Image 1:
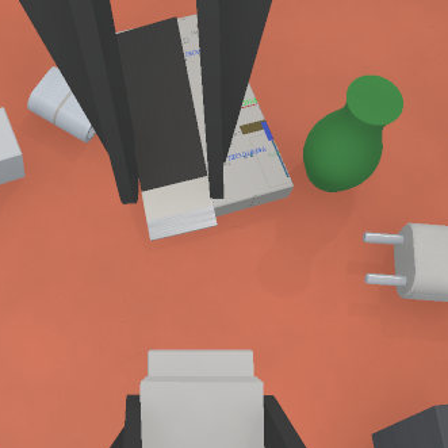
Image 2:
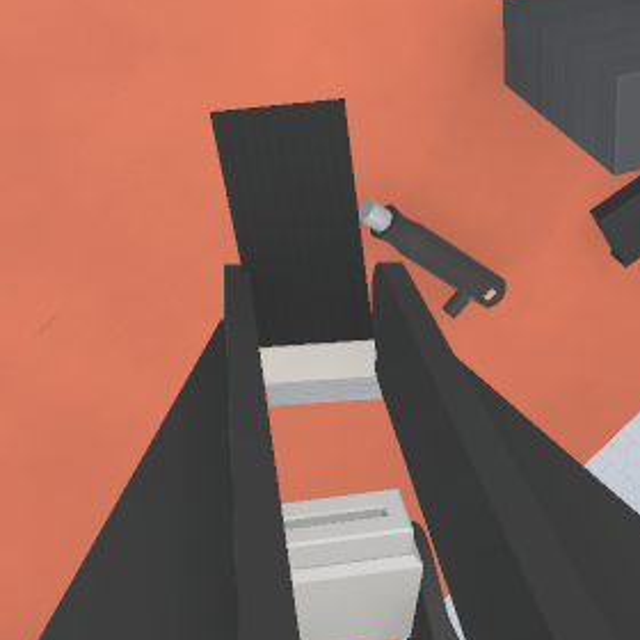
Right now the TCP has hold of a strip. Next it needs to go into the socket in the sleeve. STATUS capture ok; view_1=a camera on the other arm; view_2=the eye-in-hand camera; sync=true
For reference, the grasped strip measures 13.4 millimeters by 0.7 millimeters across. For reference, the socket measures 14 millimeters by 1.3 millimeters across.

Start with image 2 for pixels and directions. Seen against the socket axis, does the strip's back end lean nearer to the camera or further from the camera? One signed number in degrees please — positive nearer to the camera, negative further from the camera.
2
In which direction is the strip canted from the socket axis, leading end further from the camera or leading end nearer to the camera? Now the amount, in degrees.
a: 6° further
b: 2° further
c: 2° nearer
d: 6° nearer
b
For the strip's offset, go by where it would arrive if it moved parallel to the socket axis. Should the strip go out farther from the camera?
Yes
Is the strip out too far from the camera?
No
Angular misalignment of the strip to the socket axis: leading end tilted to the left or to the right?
Right
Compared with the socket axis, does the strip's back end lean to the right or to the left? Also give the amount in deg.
10° left
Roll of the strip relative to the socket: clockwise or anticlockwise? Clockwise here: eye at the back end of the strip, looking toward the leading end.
Clockwise
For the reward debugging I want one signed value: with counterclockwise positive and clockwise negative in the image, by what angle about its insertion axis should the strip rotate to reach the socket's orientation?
13°
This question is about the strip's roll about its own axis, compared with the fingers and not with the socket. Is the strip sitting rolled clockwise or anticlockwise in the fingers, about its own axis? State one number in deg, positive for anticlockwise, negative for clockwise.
-5
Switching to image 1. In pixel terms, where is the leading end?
(183, 233)
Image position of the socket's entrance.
(199, 351)
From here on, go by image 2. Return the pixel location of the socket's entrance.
(334, 517)
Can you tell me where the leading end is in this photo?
(325, 400)
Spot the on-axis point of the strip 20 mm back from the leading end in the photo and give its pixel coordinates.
(305, 279)
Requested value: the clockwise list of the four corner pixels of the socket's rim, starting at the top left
(281, 519), (384, 506), (386, 514), (283, 527)
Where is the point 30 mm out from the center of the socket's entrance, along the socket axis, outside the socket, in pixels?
(352, 356)
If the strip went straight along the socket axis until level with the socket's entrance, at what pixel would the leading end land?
(313, 521)
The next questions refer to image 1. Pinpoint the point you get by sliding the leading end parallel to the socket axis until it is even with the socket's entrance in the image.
(184, 351)
